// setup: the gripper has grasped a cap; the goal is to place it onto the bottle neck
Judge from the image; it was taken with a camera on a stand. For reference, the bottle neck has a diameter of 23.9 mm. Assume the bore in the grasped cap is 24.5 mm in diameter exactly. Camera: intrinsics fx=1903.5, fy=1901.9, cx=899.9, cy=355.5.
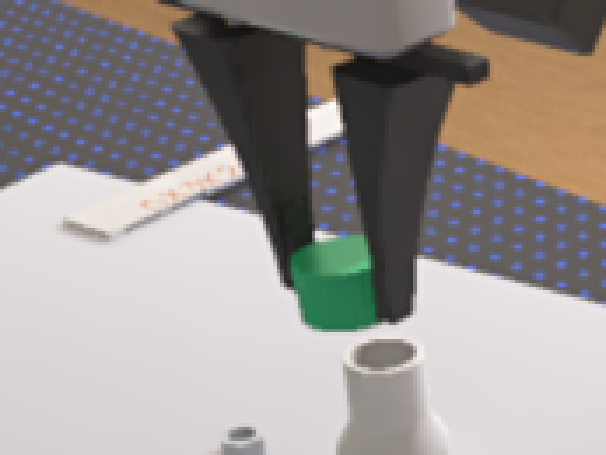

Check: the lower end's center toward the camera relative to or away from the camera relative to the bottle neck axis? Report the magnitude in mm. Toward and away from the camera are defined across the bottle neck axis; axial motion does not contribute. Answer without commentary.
7.5 mm toward

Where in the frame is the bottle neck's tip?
[383, 354]

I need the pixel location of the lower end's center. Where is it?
[353, 311]

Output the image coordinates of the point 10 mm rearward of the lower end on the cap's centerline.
[347, 279]

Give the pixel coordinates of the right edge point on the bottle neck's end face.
[422, 350]

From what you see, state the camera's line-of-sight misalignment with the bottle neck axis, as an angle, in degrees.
61

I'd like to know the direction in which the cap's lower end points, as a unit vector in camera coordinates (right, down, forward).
[0.03, 0.90, 0.44]

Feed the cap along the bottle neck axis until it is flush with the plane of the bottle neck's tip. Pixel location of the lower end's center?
[360, 369]
